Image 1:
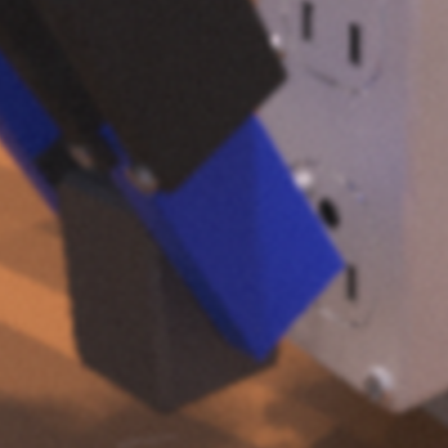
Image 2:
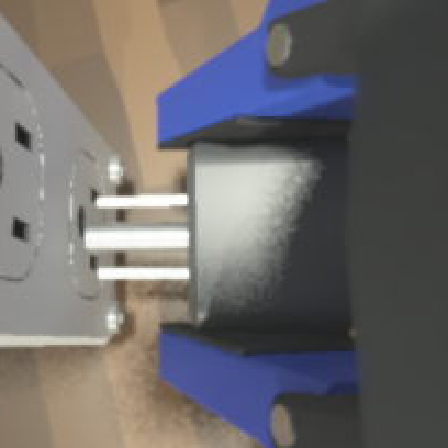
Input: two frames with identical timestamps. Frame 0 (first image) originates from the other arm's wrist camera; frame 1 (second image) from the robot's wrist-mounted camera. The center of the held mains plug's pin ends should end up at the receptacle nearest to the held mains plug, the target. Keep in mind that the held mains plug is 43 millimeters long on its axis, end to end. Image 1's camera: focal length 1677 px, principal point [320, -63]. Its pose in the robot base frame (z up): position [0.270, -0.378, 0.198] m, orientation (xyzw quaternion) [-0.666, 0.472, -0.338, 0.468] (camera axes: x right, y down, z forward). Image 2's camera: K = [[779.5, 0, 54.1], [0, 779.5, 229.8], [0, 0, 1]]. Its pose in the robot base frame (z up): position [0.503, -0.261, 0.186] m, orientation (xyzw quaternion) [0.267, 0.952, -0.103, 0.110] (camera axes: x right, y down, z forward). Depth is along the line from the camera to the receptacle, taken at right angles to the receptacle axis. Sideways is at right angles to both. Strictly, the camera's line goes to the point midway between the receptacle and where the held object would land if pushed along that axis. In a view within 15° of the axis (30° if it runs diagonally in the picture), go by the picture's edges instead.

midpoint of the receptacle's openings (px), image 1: [328, 243]
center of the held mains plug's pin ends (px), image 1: [310, 216]
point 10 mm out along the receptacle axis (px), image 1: [284, 261]
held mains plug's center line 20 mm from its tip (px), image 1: [219, 251]
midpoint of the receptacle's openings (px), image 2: [89, 226]
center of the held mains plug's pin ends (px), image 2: [93, 237]
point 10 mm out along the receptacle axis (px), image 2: [143, 225]
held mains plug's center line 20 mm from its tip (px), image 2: [208, 236]
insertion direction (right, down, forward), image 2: [-0.96, 0.01, 0.26]
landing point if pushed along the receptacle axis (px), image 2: [82, 238]
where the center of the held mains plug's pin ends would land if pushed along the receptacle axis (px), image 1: [318, 212]

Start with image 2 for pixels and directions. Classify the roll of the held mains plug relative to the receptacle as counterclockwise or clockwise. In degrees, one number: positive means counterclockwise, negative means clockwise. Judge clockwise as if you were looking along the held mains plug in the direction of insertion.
8

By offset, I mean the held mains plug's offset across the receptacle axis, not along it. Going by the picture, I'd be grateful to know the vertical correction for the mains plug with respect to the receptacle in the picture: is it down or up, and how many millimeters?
Up, 2 mm

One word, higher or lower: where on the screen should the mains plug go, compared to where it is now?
higher

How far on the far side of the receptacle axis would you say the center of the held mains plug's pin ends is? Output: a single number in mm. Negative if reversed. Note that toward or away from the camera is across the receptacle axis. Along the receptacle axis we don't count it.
-5

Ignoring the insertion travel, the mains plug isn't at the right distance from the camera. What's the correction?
Move it farther from the camera.

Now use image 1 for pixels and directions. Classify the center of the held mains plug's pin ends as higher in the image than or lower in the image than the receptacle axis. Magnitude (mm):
6 mm higher

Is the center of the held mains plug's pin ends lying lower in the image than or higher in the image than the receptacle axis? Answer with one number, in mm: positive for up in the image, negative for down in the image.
6
